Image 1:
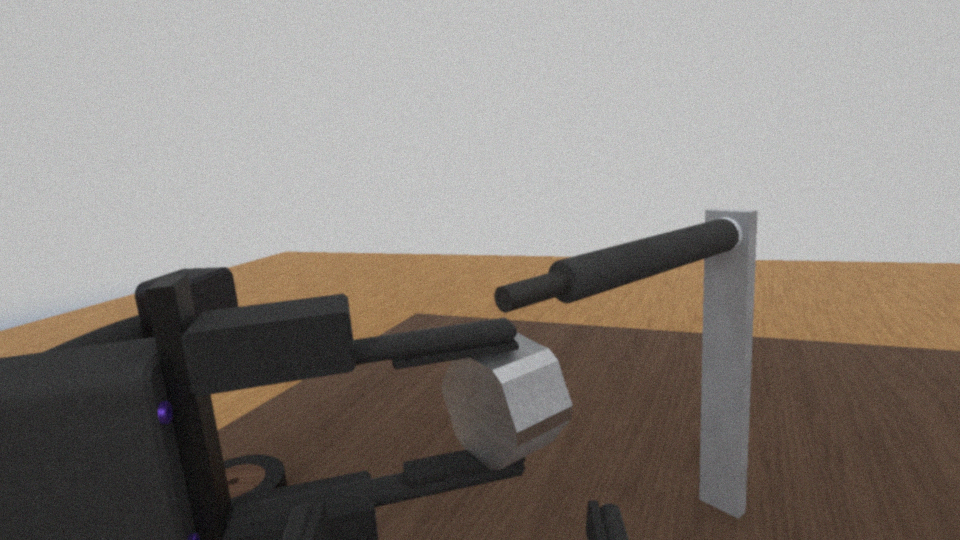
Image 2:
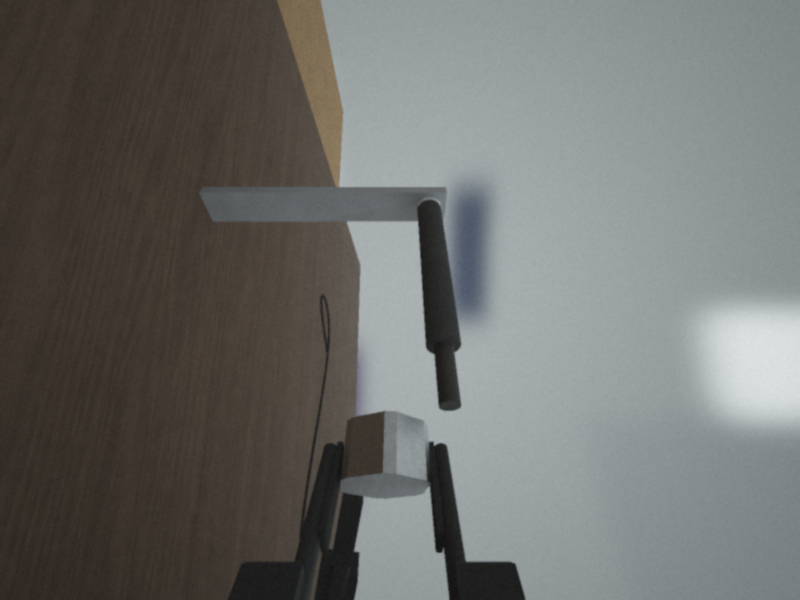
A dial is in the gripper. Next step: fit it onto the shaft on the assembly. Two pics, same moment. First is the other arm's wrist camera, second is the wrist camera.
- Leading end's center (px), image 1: [531, 387]
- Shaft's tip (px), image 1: [502, 299]
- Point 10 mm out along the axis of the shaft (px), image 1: [477, 307]
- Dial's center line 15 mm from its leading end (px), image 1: [492, 404]
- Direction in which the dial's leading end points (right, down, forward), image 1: [0.78, -0.19, 0.59]
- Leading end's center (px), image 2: [386, 428]
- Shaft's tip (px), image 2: [449, 406]
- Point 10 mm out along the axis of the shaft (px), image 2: [452, 433]
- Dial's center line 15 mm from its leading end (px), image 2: [385, 470]
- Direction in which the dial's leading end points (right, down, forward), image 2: [0.00, -0.74, 0.68]
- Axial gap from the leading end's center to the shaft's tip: 2.7 mm
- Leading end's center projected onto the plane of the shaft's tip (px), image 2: [386, 421]
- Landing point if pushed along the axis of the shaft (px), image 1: [538, 384]

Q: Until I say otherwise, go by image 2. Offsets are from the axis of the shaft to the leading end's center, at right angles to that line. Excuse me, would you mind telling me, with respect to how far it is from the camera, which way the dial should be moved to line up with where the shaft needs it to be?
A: Nearer the camera

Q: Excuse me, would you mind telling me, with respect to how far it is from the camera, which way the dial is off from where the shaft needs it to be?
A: Too far from the camera

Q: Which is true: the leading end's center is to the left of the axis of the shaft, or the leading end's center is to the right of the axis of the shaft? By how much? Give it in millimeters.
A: Left, 24.2 mm

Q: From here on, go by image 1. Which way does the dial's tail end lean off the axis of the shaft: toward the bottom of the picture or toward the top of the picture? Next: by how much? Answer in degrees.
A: 0 deg
